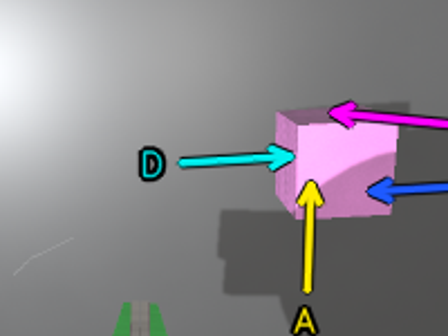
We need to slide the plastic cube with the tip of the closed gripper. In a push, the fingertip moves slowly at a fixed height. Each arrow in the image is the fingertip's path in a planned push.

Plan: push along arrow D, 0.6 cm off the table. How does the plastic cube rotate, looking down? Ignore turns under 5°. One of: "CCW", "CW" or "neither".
neither
